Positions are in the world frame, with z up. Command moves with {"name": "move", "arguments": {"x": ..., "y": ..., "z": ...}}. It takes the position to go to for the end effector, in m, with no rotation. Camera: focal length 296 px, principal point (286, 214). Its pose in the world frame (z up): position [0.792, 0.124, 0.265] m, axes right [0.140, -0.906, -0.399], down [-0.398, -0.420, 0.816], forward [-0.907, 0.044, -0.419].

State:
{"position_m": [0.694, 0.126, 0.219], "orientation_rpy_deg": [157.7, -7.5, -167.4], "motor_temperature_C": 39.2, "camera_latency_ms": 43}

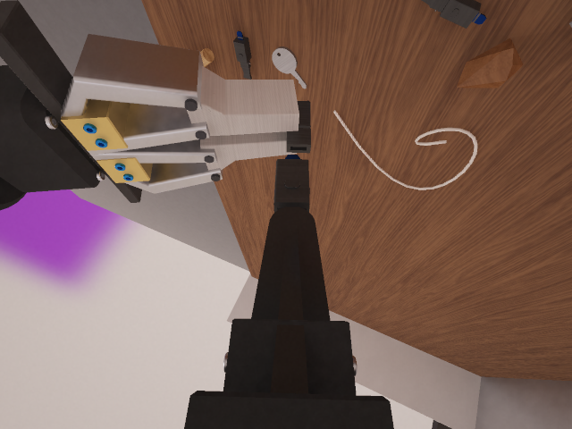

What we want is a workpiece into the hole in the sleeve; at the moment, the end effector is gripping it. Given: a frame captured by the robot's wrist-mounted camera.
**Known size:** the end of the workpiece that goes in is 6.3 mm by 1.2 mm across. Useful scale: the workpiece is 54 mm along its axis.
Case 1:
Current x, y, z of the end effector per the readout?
[0.694, 0.126, 0.219]

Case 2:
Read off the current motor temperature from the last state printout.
39.2 C

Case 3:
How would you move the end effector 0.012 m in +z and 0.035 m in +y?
{"name": "move", "arguments": {"x": 0.694, "y": 0.161, "z": 0.231}}

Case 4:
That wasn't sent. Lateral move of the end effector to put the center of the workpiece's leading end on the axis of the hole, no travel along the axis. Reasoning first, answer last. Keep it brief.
Now at [0.694, 0.126, 0.219]
Move by [0.000, -0.002, -0.001]
x: 0.694 + 0.000 = 0.694
y: 0.126 - 0.002 = 0.124
z: 0.219 - 0.001 = 0.218
=> {"name": "move", "arguments": {"x": 0.694, "y": 0.124, "z": 0.218}}
